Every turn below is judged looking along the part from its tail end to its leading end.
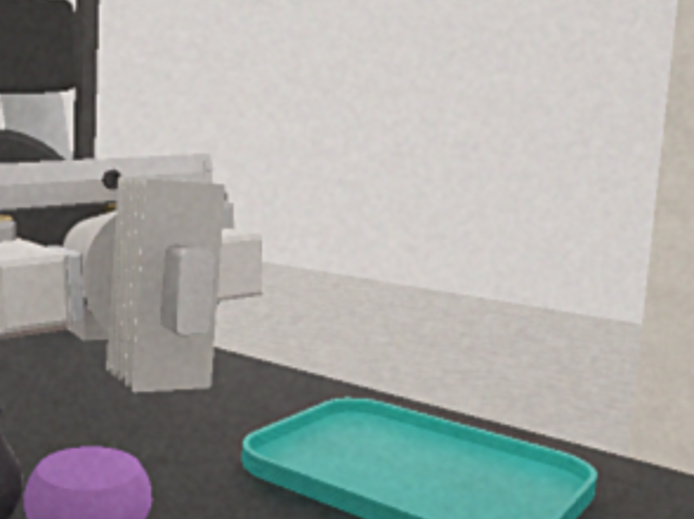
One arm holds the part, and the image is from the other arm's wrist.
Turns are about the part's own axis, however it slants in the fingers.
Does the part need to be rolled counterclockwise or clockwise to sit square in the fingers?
Clockwise
